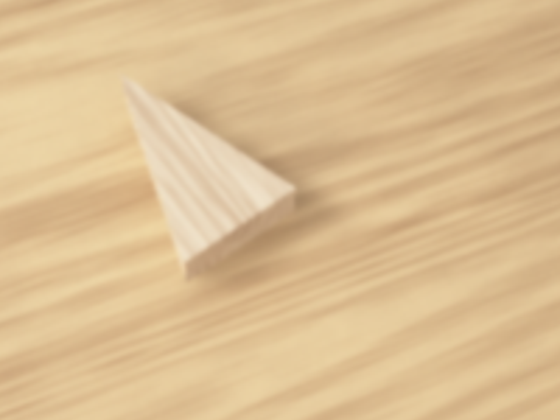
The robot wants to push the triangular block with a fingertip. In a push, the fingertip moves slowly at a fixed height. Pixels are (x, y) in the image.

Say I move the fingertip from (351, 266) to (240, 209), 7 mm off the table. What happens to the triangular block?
It slides along with almost no turn.
